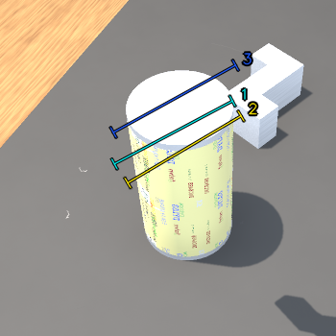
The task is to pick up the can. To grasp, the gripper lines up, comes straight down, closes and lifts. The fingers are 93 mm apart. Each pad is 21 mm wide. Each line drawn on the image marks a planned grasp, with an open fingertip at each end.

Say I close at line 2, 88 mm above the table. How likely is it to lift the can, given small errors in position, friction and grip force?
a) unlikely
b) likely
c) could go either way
b
